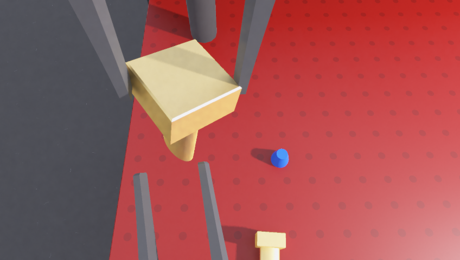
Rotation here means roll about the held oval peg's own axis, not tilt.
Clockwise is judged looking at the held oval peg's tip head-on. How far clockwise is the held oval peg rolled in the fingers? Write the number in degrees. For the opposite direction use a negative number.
31
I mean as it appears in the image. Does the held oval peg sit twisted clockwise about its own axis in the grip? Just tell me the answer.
no
